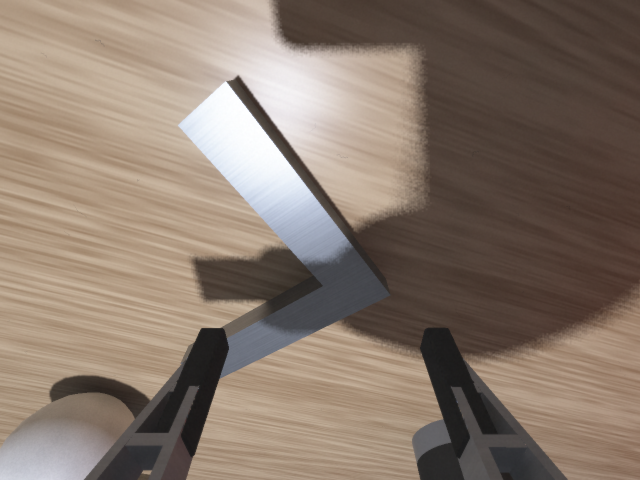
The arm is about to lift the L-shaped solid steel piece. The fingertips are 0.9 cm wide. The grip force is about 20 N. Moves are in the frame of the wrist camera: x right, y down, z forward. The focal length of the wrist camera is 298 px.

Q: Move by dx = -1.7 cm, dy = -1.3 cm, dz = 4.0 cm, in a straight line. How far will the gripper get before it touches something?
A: About 3.0 cm
